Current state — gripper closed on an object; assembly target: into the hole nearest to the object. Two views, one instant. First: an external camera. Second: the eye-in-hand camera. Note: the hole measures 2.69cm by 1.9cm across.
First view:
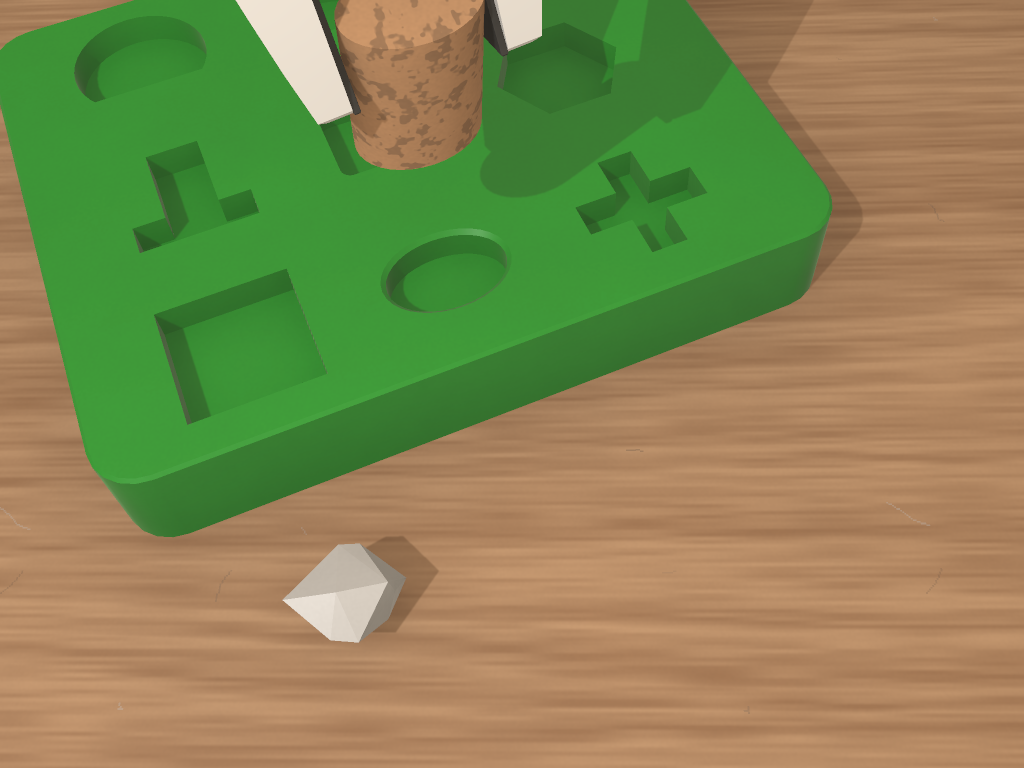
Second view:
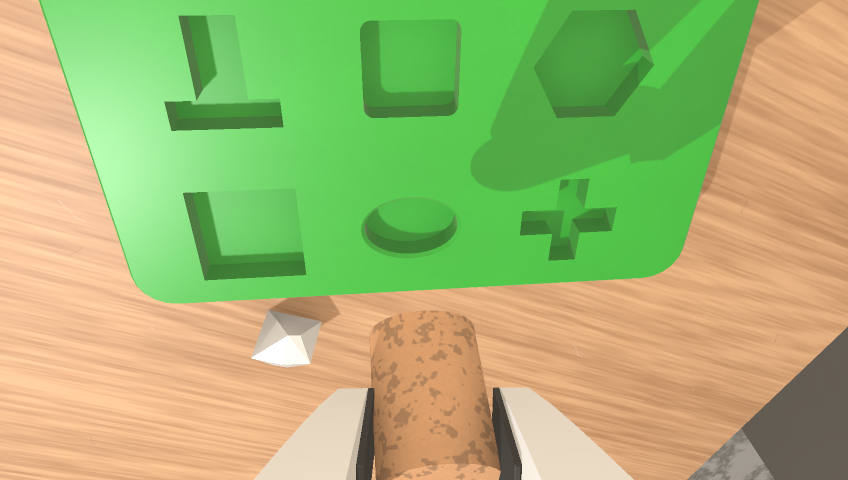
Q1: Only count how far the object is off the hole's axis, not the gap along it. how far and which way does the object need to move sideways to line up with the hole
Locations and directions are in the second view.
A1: 1.1 mm right
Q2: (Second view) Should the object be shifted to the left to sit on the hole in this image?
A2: No
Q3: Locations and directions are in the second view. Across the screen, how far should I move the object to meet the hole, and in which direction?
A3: 1.1 mm to the right
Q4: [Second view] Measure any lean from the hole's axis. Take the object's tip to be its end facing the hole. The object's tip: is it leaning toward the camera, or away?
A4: toward
